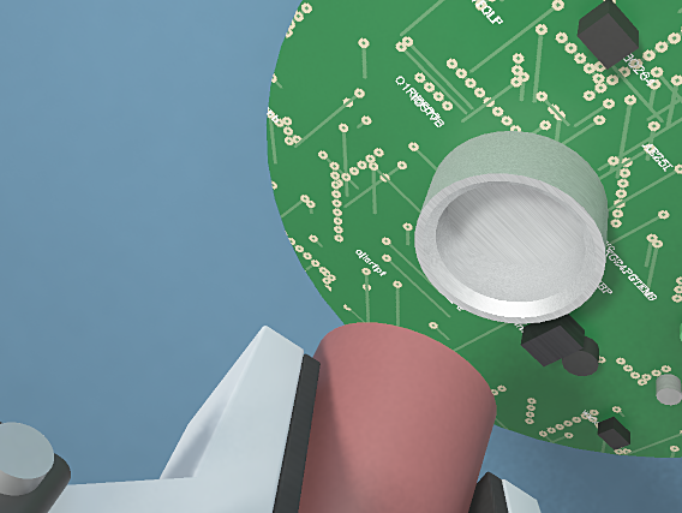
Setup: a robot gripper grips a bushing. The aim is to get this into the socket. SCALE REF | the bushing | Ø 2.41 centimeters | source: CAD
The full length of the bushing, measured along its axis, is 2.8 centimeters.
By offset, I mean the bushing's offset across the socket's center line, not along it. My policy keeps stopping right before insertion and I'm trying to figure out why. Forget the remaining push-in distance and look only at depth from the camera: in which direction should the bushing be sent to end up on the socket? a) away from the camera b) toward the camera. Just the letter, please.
a

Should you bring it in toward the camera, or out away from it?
Out away from it

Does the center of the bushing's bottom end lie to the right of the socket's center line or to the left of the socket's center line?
left

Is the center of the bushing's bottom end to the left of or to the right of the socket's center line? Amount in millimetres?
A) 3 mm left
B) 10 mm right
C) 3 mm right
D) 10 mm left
D

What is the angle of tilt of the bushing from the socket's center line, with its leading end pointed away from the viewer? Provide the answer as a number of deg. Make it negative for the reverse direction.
-8

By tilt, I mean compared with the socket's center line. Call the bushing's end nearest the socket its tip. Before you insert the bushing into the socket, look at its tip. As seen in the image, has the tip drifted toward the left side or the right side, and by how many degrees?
The right side, 5 degrees
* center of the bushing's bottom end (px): [404, 386]
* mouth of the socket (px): [507, 252]
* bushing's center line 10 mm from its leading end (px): [376, 455]
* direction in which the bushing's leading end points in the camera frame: [0.33, -0.62, 0.71]
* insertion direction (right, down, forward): [0.24, -0.53, 0.81]
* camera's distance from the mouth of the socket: 15.0 cm
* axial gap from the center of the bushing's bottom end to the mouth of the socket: 46 mm
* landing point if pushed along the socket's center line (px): [465, 183]
